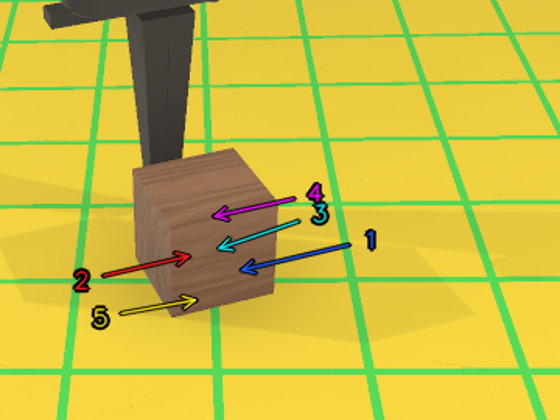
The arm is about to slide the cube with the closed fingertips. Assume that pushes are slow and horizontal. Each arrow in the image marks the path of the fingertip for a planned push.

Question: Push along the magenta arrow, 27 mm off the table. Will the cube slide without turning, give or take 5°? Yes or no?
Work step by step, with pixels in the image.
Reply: The push goes from [294, 198] to [214, 216].
In the image, it goes mostly left.
The center of mass is at [203, 231]. Projected to the push's height, it's at [203, 219].
The push's line passes through the center of mass.
Pushing left, through the center of mass, slides it with almost no turn.
Answer: Yes
